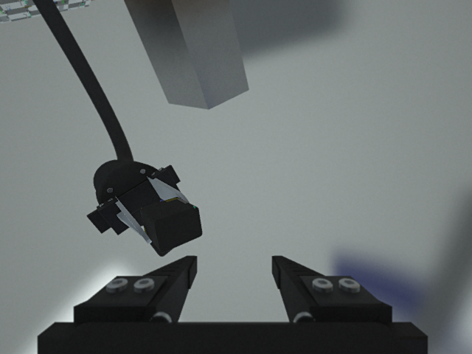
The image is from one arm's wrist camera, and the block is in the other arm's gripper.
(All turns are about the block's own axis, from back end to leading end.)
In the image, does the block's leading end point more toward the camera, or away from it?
toward
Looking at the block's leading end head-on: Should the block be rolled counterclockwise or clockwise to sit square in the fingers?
counterclockwise
